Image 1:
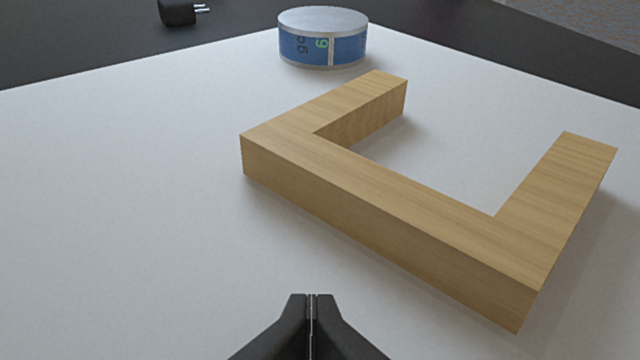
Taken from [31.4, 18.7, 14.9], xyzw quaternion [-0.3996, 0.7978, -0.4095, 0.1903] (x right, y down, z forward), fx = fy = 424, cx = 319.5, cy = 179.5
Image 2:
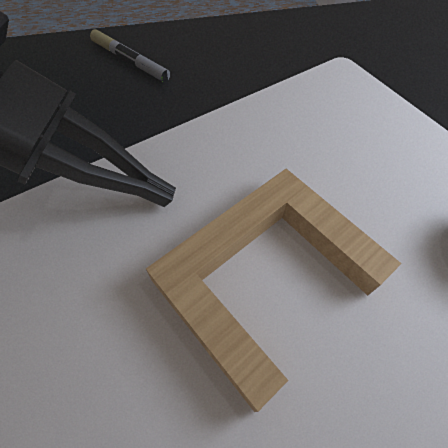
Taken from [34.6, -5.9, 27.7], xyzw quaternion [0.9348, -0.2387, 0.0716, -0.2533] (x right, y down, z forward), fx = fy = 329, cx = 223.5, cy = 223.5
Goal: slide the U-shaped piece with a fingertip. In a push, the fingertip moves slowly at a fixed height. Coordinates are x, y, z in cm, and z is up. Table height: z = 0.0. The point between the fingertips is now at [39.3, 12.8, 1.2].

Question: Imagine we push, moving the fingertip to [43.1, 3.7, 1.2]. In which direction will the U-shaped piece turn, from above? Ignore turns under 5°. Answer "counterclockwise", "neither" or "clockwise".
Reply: neither

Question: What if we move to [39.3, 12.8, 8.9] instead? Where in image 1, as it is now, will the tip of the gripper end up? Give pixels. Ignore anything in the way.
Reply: [314, 141]

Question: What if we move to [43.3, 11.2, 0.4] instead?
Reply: [285, 251]
